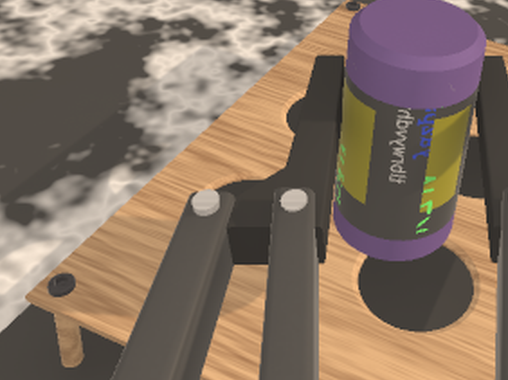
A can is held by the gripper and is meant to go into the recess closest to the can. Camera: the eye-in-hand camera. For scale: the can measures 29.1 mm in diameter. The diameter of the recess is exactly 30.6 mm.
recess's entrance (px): x=416, y=278
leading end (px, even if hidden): x=392, y=219
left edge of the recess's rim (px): x=358, y=270
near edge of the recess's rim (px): x=410, y=328
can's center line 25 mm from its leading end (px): x=403, y=138
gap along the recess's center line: 22.9 mm
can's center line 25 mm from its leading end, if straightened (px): x=402, y=138
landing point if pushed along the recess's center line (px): x=384, y=285
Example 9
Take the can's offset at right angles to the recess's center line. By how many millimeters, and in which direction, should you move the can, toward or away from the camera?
3.6 mm away from the camera
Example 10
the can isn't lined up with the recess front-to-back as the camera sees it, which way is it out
forward, toward the camera
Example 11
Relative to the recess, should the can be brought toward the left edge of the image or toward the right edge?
It should be brought toward the right edge.
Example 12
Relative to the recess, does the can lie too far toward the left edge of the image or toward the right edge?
It lies too far toward the left edge.
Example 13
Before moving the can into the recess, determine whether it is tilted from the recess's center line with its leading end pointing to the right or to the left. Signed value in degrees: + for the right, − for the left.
0
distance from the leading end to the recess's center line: 8.9 mm
